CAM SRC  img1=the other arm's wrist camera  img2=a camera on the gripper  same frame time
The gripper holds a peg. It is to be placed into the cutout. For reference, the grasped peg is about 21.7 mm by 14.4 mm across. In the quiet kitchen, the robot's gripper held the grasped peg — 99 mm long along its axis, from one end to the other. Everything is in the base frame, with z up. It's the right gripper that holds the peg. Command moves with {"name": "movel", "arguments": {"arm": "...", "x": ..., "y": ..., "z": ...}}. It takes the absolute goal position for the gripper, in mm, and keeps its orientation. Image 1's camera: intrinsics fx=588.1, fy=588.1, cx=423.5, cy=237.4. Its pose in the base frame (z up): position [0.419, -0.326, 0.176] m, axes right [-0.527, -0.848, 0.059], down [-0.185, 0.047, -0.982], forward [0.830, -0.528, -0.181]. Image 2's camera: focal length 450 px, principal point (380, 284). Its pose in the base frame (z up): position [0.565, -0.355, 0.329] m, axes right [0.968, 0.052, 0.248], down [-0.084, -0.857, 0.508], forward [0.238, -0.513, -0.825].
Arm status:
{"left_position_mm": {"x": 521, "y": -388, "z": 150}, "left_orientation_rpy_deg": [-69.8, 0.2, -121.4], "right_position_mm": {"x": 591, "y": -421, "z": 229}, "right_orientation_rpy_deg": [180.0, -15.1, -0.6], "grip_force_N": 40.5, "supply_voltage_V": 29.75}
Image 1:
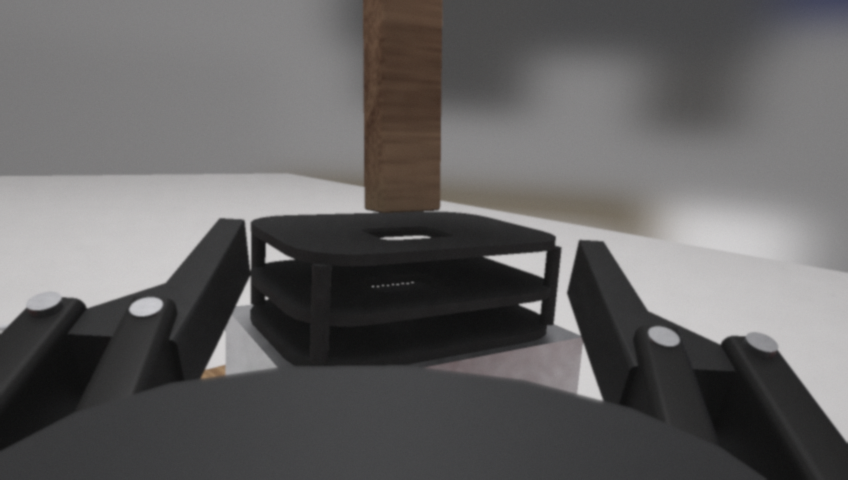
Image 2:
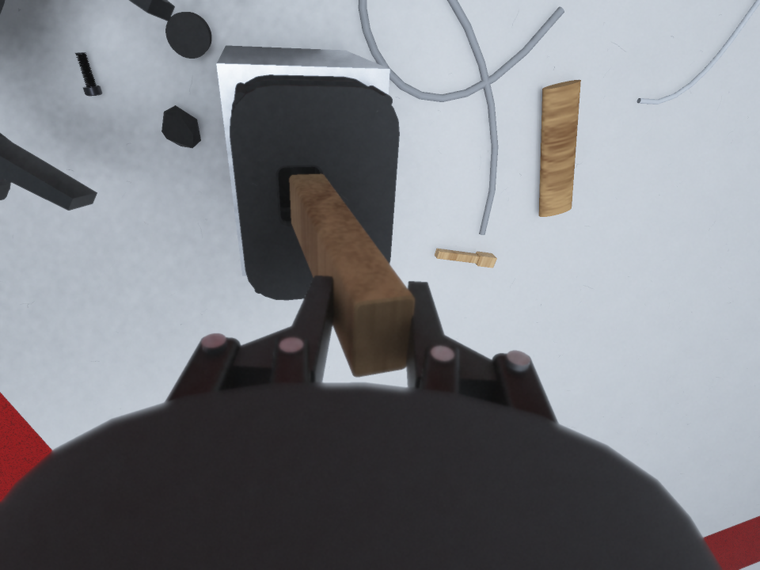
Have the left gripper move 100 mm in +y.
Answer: {"name": "movel", "arguments": {"arm": "left", "x": 521, "y": -288, "z": 150}}

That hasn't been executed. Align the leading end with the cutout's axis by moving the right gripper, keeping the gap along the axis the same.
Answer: {"name": "movel", "arguments": {"arm": "right", "x": 589, "y": -422, "z": 229}}

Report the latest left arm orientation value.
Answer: [-69.8, 0.2, -121.4]
